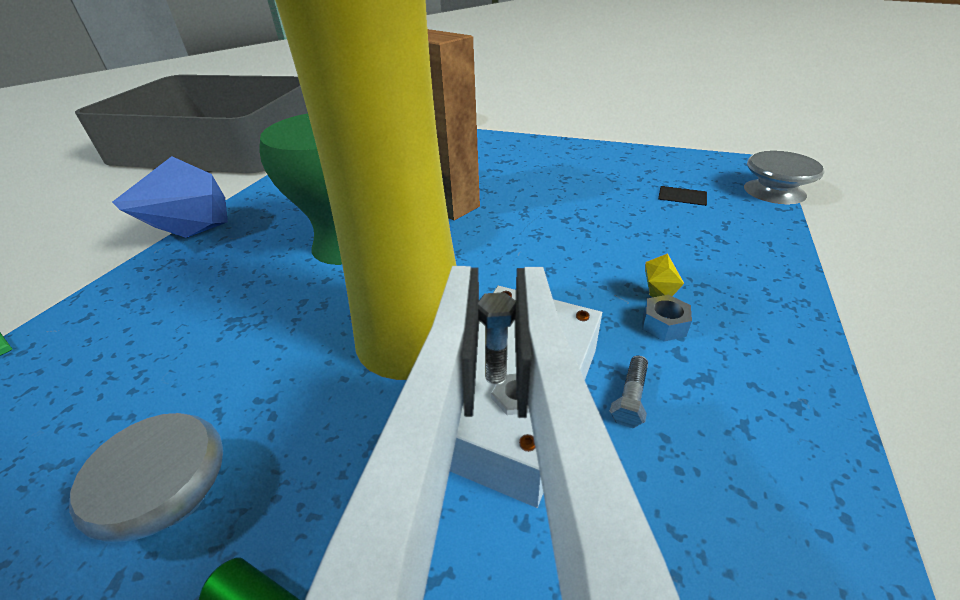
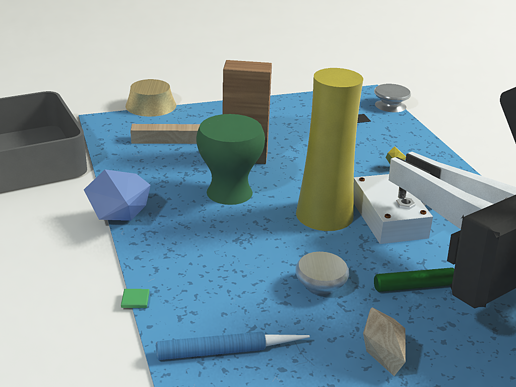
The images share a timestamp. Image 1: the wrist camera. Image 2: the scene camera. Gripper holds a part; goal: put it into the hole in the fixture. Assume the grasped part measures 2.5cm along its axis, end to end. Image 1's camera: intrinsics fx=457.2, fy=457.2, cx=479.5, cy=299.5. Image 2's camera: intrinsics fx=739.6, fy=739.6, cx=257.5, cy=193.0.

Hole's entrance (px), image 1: (516, 389)
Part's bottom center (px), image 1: (495, 377)
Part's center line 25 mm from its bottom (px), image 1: (496, 303)
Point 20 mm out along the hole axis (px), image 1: (518, 339)
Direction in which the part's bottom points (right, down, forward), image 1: [0.01, 0.81, 0.58]
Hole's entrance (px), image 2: (405, 201)
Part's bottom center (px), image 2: (401, 197)
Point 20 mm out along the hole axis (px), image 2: (409, 178)
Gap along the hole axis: 5.8 mm
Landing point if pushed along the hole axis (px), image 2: (400, 204)
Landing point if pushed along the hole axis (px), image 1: (496, 391)
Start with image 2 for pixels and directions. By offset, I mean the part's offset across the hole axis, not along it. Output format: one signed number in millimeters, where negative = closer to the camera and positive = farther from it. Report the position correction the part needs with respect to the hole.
4.9
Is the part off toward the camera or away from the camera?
toward the camera
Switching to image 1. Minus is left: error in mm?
-5.9 mm
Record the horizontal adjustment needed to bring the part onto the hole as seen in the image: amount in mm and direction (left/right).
5.9 mm right
